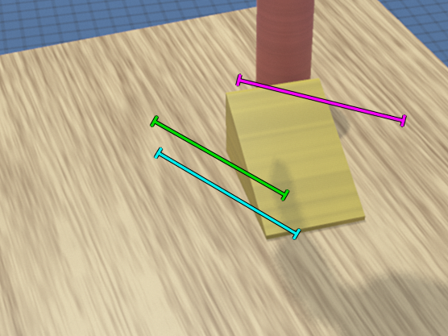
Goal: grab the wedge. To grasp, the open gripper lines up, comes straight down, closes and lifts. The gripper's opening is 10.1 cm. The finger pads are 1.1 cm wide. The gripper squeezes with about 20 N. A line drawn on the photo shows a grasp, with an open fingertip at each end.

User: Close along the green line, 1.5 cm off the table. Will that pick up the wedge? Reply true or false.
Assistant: false
